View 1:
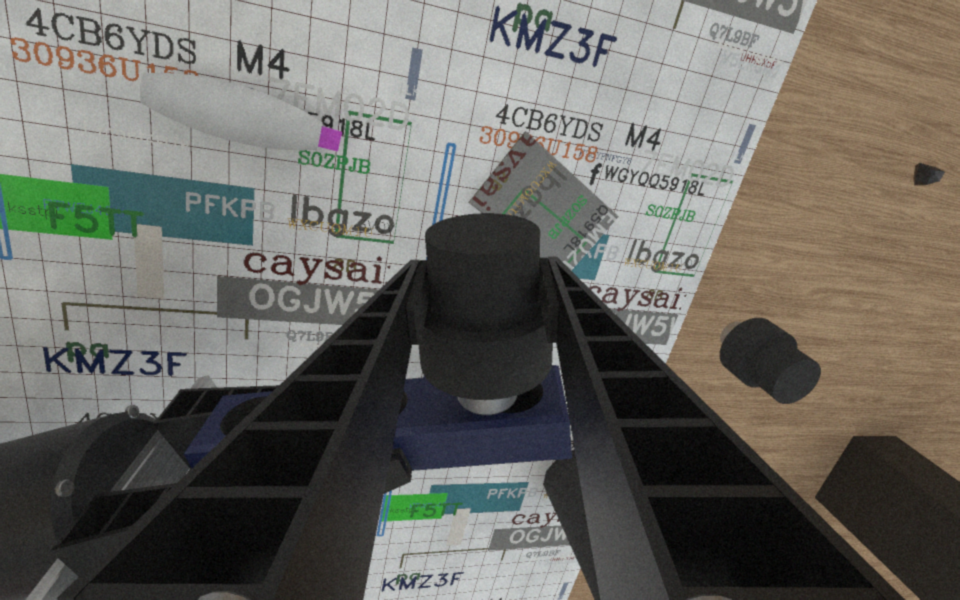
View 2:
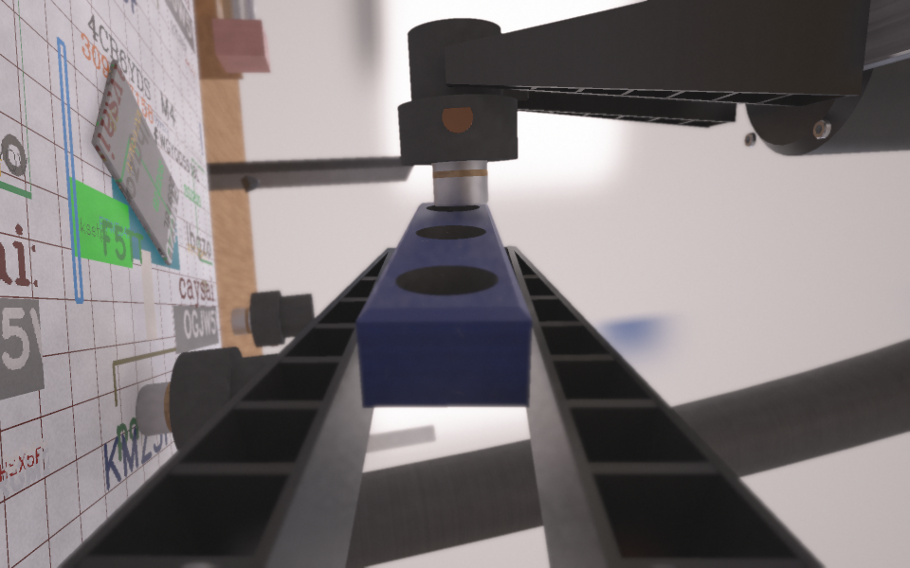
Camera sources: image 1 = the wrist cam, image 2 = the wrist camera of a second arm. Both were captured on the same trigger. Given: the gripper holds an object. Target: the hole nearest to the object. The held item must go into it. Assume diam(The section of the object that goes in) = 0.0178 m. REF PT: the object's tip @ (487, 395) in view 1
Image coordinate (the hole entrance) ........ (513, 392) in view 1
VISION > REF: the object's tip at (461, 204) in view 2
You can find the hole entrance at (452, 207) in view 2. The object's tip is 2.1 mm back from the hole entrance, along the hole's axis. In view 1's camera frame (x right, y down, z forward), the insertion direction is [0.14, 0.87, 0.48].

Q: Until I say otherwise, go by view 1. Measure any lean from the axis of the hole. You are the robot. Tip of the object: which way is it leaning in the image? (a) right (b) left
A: b

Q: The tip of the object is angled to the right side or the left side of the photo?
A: It is angled to the left side.

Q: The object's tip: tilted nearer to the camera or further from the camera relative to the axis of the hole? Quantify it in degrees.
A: 1° nearer

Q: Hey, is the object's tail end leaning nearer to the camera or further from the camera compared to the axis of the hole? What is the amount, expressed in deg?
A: 1° further

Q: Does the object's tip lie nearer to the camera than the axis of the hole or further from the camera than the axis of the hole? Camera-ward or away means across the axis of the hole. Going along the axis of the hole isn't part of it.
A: Nearer

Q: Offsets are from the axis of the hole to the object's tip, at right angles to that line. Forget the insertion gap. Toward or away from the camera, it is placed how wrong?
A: Too much toward the camera

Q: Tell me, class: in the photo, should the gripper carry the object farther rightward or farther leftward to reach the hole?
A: It should carry it farther rightward.
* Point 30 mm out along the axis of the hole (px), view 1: (502, 307)
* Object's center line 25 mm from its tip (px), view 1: (484, 323)
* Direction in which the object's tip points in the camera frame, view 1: [0.04, 0.89, 0.46]
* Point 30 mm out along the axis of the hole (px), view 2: (451, 115)
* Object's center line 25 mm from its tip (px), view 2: (458, 124)
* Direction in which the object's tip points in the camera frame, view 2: [0.05, 0.98, 0.19]
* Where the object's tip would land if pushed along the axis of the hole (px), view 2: (461, 210)
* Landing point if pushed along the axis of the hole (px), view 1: (487, 400)
